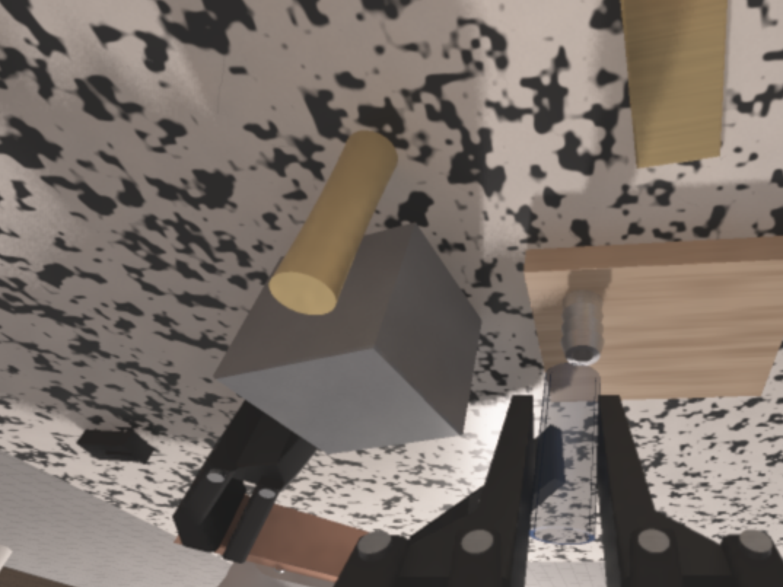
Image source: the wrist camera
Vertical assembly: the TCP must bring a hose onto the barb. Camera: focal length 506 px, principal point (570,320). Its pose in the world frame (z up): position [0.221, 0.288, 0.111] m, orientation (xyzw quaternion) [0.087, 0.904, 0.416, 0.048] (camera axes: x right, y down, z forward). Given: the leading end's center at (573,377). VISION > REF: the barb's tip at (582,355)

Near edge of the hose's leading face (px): (572,362)
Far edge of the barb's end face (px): (582,365)
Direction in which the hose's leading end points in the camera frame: [0.07, -0.79, 0.60]
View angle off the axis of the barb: 53 degrees
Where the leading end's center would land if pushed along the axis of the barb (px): (573,363)
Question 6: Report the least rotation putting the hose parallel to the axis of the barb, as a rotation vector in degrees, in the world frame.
[3, -4, 0]
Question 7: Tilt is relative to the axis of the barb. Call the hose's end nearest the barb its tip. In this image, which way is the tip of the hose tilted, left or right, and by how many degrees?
Right, 3 degrees
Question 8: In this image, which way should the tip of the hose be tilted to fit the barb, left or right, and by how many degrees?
Left, 3 degrees
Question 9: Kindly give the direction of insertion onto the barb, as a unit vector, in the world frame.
[0.00, 0.00, -1.00]
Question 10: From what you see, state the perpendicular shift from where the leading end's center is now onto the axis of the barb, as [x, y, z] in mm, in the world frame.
[-3.2, -3.1, 0.0]
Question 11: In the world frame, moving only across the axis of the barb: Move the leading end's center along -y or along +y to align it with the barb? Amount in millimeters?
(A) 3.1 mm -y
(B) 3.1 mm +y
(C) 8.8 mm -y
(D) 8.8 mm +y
A
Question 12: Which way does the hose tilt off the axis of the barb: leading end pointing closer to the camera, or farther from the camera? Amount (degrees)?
3 degrees closer
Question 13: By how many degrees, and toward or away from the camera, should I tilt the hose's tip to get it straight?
3 degrees, away from the camera.
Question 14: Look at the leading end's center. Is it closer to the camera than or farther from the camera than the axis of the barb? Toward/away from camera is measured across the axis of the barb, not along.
Farther
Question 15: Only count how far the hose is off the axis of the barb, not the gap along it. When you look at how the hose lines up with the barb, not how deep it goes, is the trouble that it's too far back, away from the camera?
Yes
